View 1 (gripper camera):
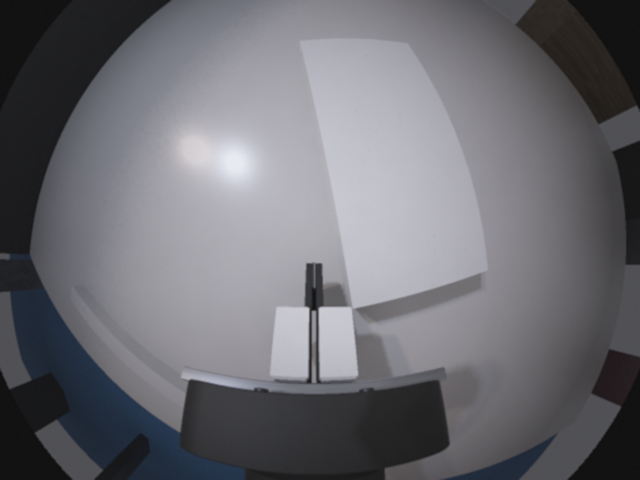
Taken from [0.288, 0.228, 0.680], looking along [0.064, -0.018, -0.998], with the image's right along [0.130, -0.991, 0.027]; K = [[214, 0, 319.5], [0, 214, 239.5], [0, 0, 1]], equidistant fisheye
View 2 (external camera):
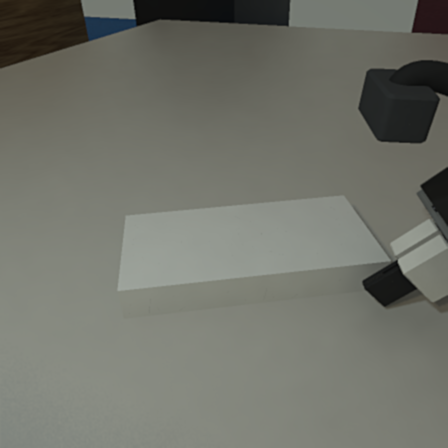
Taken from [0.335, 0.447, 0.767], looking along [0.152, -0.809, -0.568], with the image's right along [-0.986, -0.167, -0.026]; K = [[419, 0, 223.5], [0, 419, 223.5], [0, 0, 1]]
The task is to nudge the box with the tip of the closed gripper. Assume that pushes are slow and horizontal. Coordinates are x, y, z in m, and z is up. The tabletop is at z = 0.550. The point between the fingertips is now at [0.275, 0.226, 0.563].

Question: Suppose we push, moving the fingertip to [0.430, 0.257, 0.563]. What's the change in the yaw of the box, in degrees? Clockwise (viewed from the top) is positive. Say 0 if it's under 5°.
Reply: 0
